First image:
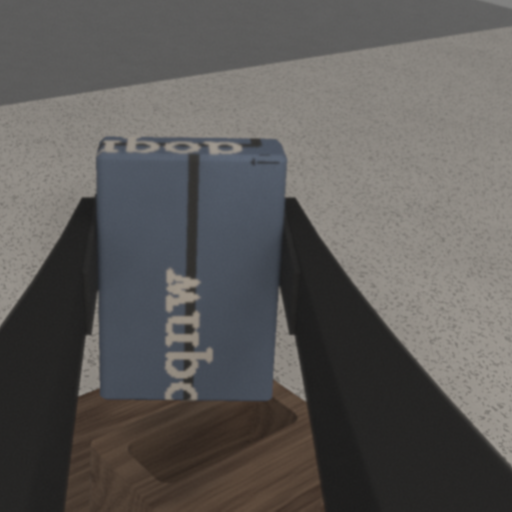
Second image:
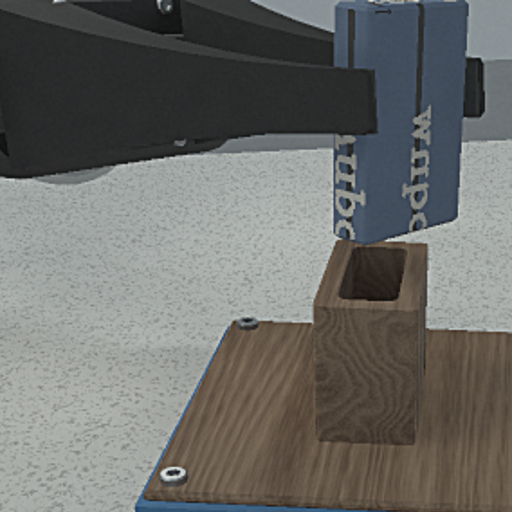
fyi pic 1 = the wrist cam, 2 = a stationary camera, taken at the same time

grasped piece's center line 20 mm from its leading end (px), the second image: [399, 144]
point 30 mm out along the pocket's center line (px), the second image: [374, 147]
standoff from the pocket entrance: 0.010 m
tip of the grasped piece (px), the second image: [397, 228]
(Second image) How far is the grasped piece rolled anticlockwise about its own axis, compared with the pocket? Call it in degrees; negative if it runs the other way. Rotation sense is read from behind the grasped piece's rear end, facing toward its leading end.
-38
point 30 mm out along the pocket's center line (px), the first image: [226, 301]
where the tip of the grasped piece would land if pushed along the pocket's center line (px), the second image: [396, 266]
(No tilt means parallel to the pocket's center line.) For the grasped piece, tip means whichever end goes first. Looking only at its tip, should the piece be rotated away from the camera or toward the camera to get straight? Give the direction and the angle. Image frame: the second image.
Away from the camera, 2°
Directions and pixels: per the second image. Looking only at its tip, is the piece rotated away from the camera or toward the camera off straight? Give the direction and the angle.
Toward the camera, 2°
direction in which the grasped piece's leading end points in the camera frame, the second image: [-0.06, 0.90, 0.44]
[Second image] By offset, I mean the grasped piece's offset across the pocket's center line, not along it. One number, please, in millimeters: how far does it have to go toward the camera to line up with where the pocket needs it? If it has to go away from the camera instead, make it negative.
+4 mm
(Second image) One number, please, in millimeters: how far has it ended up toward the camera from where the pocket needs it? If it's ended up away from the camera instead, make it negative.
-4 mm
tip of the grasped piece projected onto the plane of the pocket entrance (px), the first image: [182, 426]
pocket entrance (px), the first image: [215, 432]
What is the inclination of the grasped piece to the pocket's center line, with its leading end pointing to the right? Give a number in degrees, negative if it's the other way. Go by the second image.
-1
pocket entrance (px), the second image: [374, 272]
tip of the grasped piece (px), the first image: [185, 386]
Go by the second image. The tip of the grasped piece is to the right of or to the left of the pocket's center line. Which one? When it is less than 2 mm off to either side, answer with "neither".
right
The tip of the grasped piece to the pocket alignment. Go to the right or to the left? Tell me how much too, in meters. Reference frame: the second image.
0.005 m left
